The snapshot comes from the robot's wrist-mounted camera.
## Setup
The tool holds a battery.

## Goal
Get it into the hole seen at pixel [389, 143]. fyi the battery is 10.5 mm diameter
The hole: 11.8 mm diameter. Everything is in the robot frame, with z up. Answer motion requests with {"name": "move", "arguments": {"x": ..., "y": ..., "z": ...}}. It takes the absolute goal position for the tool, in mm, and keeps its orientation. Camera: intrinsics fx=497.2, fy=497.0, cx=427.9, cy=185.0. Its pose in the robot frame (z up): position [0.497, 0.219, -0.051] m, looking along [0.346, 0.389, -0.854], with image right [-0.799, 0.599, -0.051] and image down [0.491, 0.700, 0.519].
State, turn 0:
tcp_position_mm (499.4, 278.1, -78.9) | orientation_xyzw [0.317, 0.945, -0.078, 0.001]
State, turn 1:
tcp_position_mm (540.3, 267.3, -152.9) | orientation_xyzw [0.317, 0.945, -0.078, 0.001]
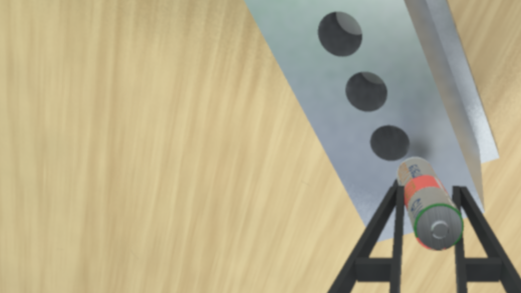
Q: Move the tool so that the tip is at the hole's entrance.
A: {"name": "move", "arguments": {"x": 542.6, "y": 257.5, "z": -159.5}}
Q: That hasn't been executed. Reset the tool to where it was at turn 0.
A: {"name": "move", "arguments": {"x": 499.4, "y": 278.1, "z": -78.9}}
